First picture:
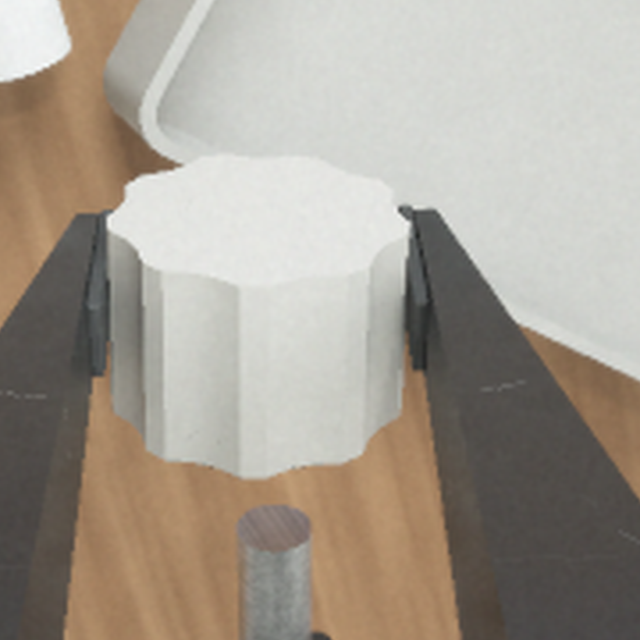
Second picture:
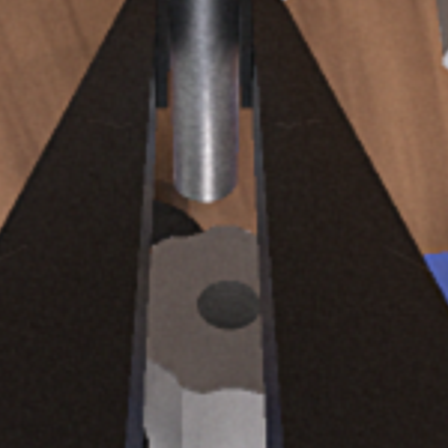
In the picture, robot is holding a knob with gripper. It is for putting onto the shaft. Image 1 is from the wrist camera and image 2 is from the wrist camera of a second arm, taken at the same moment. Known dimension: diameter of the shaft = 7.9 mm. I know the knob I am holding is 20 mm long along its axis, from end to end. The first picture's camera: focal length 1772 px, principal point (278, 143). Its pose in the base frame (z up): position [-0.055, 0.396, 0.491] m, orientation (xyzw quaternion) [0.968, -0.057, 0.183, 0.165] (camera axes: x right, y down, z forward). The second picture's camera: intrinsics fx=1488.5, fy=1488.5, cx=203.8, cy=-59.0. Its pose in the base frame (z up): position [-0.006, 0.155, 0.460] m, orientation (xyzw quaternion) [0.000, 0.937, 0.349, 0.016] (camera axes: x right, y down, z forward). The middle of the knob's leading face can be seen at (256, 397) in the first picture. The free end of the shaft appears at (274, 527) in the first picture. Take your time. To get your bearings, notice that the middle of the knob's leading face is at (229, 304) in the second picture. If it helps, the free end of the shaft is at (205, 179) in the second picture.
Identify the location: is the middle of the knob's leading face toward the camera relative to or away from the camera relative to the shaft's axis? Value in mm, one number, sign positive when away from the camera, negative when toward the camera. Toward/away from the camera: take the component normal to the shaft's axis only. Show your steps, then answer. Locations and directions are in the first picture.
The first picture: leading end at (256, 397), shaft at (274, 527)
The second picture: leading end at (229, 304), shaft at (205, 179)
Let g be the gap along the axis, d the offset away from the first picture's camera, and s the offset to the right in the first picture
s ≈ -1.6 mm
In the first picture it looks 12.4 mm out along the axis: 0.78 g + 0.62 d = 12.4
In the second picture it looks 15.9 mm out along the axis: 0.73 g - 0.65 d + 0.22 s = 15.9
Solving: g = 18.9 mm, d = -3.8 mm
Answer: -3.8
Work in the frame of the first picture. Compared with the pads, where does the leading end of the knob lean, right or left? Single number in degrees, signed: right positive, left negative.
-1
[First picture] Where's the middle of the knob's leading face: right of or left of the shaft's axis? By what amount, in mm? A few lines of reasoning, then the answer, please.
Leading end at (256, 397), shaft at (274, 527)
Gap along the axis ≈ 18.9 mm
Pushed straight on, it lands at (258, 551)
Its miss has a component of 15.7 px left
Scale that way ≈ 9.73 px/mm
Offset = 15.7 / 9.73 = 1.6 mm
Answer: 1.6 mm left
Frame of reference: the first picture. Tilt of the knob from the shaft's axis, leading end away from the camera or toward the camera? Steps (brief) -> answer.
Leading end at (256, 397)
10 mm back along its center line: (257, 306)
If it were straight, that would be at (255, 309)
The difference has a component of 2.4 px away from the camera
At about 5.55 px/mm, that's 2.4 / 5.55 = 0.4 mm
Its tail end leans asin(0.4 / 10) = 2° that way, so its leading end points toward the camera
Answer: Toward
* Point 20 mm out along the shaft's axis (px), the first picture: (272, 365)
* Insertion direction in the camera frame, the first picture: [0.01, 0.90, 0.44]
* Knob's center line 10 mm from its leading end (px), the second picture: (226, 355)
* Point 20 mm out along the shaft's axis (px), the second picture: (207, 292)
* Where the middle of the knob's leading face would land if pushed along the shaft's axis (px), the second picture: (229, 196)
